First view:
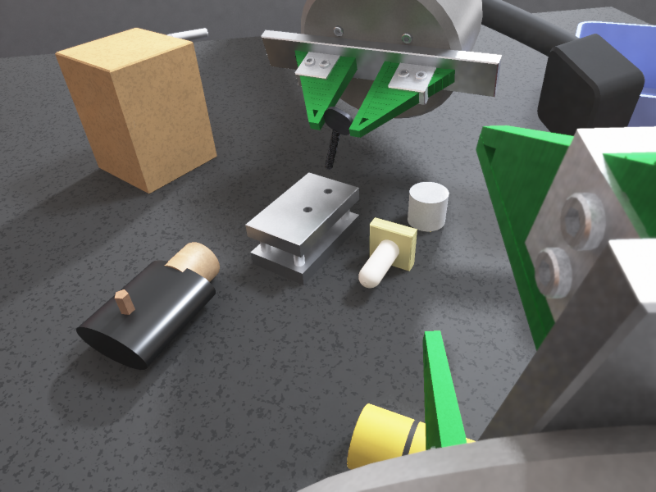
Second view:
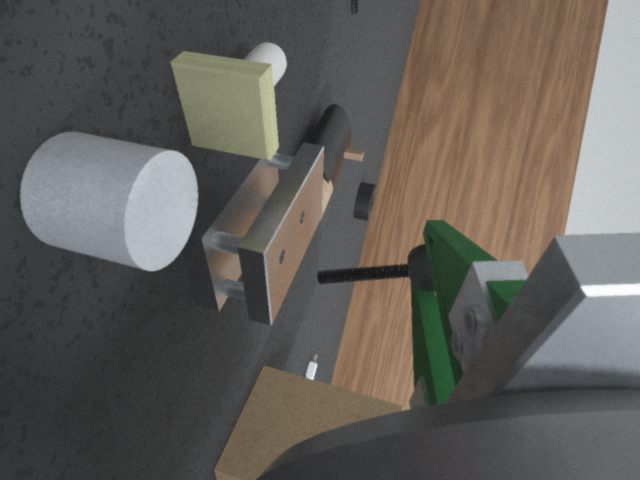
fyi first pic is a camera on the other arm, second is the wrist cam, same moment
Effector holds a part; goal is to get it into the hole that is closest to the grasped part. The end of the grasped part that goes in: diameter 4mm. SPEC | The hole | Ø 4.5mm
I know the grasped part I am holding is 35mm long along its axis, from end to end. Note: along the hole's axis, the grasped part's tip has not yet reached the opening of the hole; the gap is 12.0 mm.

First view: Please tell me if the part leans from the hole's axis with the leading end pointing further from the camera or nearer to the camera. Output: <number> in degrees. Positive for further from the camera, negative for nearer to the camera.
16

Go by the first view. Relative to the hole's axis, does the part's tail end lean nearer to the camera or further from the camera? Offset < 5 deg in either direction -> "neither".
Nearer

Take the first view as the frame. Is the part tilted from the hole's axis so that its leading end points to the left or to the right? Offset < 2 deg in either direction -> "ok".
Left

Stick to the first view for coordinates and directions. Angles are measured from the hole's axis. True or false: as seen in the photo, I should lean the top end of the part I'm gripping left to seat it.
True

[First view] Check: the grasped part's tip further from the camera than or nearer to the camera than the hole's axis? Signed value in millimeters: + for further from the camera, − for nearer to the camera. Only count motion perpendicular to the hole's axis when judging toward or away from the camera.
3.3

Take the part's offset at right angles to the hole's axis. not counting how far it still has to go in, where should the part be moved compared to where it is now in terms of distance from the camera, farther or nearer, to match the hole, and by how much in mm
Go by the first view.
nearer, 3.3 mm

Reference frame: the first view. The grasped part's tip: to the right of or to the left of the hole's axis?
Right

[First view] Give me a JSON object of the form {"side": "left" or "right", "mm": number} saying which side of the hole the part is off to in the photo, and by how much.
{"side": "right", "mm": 0.8}
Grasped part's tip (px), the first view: [328, 166]
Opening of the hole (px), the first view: [328, 191]
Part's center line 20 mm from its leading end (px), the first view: [335, 136]
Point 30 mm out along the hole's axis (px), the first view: [325, 136]
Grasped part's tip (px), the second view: [319, 277]
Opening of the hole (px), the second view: [282, 256]
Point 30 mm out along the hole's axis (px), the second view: [386, 281]
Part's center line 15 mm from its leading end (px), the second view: [372, 273]
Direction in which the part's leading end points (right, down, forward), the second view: [-0.95, 0.10, 0.31]
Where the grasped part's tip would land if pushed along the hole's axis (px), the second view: [278, 267]
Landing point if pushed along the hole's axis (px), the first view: [329, 187]
